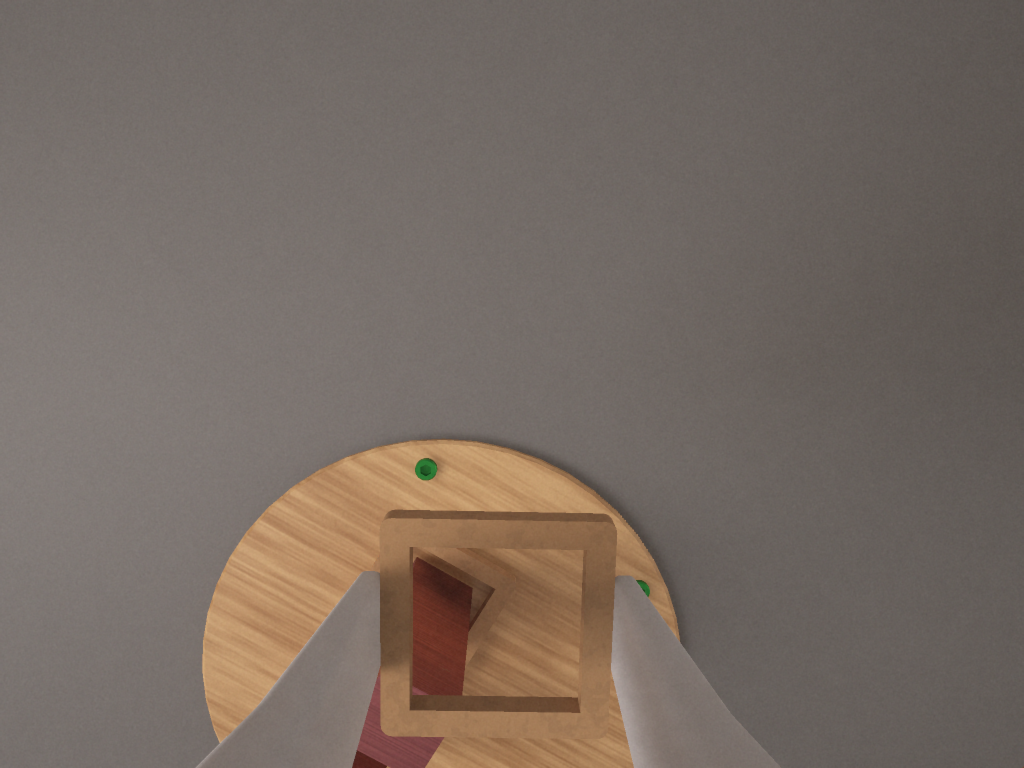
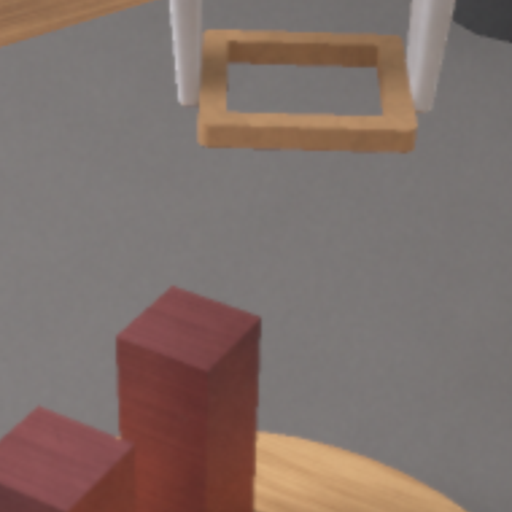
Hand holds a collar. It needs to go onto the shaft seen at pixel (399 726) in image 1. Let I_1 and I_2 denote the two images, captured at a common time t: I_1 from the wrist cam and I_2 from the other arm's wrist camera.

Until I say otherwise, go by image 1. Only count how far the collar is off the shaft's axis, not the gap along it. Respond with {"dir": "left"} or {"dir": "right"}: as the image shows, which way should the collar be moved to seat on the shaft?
{"dir": "left"}
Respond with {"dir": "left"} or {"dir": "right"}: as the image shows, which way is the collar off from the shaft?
{"dir": "right"}
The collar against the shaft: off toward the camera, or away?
toward the camera
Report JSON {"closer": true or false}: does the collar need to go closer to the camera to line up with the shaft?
{"closer": false}
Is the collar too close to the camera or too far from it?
Too close
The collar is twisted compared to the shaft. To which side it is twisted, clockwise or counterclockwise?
Counterclockwise
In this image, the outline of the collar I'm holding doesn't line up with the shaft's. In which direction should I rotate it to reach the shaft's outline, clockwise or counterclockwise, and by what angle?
Clockwise, 30°.
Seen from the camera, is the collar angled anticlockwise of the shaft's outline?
Yes
